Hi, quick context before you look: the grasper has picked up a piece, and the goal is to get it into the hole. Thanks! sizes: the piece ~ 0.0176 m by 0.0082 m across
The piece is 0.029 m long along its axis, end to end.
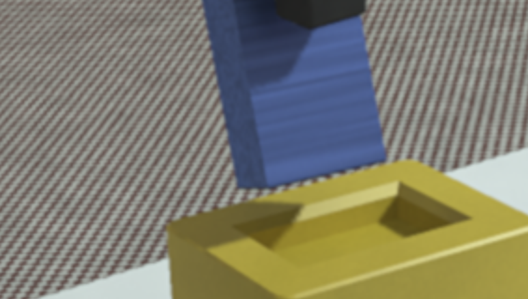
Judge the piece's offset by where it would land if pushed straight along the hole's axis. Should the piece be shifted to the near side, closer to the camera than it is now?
No
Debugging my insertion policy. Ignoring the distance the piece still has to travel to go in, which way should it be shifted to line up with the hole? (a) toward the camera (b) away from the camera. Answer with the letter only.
b
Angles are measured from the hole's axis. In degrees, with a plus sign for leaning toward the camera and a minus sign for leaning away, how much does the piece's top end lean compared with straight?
-16°
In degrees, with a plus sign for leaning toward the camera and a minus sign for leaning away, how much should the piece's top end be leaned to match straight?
+16°
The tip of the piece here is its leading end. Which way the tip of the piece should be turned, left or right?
It should be turned to the left.
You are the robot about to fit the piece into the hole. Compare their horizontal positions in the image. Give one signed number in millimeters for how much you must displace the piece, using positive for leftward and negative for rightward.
-4.8 mm
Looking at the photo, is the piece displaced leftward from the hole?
Yes
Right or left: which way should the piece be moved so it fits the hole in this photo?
right
